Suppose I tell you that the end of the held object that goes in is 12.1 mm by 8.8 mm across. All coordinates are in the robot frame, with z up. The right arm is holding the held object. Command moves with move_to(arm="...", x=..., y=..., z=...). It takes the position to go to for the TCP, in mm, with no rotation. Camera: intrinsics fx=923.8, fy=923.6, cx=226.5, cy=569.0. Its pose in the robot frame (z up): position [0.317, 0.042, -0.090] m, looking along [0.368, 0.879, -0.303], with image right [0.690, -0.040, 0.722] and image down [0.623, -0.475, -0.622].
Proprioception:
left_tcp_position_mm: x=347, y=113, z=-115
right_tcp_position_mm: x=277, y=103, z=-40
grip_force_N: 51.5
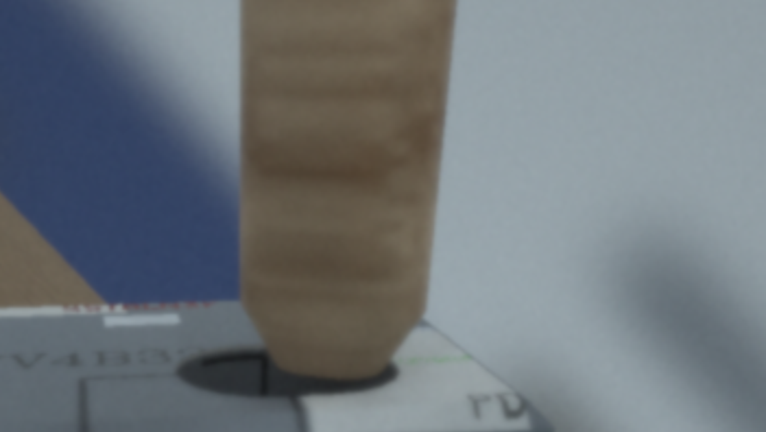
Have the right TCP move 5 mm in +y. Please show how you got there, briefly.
Now at x=277, y=103, z=-40
Move by x=0, y=5, z=0
x: 277 + 0 = 277
y: 103 + 5 = 108
z: -40 + 0 = -40
So: move_to(arm="right", x=277, y=108, z=-40)

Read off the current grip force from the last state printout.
51.5 N
